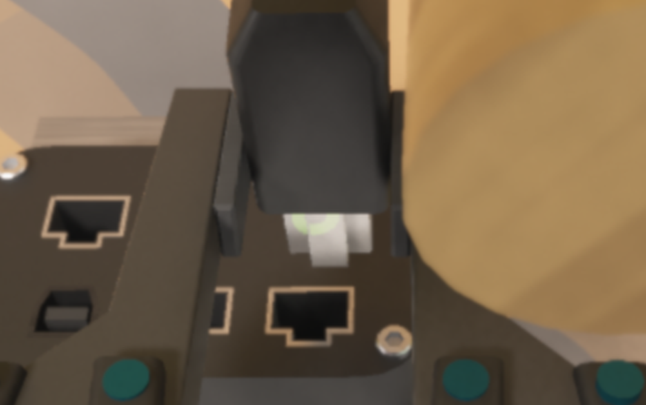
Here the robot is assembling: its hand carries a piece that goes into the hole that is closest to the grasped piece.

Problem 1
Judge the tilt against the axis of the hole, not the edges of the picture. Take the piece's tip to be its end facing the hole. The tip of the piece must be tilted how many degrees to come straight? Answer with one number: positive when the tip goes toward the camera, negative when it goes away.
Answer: +6°

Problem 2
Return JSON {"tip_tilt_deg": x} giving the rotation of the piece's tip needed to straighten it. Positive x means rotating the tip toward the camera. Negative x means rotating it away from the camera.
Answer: {"tip_tilt_deg": 6}

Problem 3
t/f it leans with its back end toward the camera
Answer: true

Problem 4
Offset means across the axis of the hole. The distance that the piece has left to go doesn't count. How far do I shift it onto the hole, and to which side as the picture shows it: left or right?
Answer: 4 mm to the left

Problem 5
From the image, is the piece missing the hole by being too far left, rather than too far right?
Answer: No

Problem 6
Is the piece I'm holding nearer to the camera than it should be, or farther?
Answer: It's farther than it should be.

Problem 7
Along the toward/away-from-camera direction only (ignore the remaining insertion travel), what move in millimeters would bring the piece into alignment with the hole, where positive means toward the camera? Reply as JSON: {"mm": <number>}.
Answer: {"mm": 2}

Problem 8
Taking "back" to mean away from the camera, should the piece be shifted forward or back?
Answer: forward
